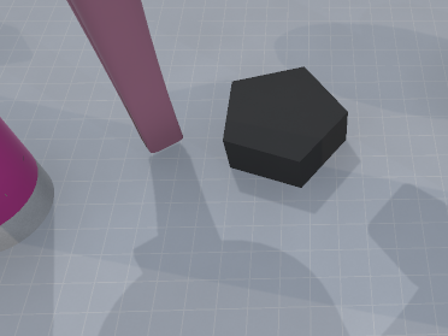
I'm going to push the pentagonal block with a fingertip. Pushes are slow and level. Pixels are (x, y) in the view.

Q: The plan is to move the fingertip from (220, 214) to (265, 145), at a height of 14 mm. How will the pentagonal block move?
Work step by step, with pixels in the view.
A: In the view, it goes mostly up.
The center of mass is at (283, 125). Projected to the push's height, it's at (282, 119).
The push's line passes through the center of mass.
Pushing up, through the center of mass, slides it with almost no turn.
Answer: It slides along with almost no turn.
